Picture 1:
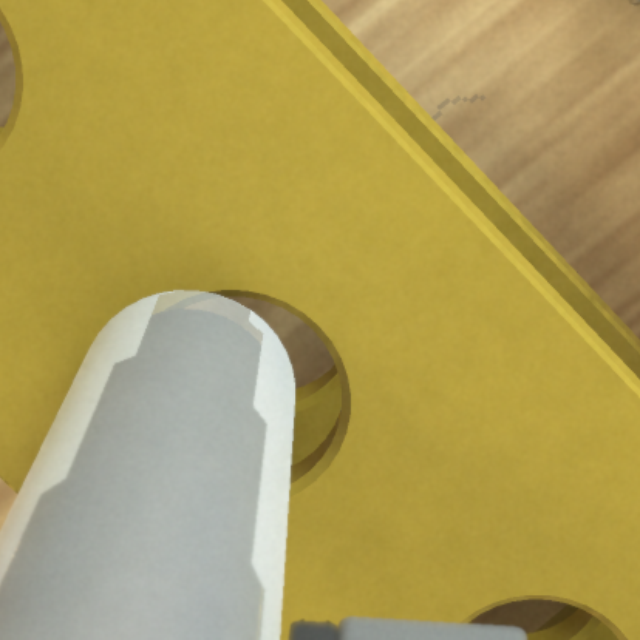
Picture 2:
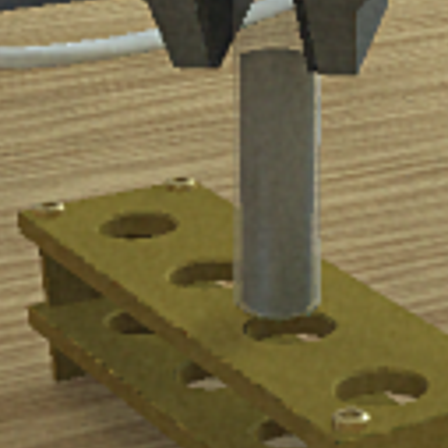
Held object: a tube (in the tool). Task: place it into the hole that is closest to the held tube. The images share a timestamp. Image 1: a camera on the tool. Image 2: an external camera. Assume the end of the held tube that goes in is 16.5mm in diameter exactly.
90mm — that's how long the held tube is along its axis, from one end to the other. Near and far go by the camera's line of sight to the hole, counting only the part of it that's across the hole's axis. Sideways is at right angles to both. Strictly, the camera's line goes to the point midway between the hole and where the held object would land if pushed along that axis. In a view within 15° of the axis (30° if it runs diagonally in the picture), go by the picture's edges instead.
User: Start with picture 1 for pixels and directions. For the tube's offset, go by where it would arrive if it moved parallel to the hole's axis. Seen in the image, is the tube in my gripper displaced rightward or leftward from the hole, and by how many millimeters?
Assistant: Leftward, 3.7 mm

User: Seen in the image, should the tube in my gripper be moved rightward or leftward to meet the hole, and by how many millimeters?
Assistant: Rightward, 3.7 mm

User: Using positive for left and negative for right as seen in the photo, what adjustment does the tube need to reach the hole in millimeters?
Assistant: -3.7 mm

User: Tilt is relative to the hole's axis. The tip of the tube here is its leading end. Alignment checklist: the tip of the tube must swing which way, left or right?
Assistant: right

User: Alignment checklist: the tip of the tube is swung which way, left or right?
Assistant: left

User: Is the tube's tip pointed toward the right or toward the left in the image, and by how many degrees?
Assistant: Toward the left, 3°

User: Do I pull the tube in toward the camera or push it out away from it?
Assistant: Push it out away from the camera, 0.9 mm.

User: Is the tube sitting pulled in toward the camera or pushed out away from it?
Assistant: Pulled in toward the camera, 0.9 mm.

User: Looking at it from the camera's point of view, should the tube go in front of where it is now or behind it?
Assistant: behind
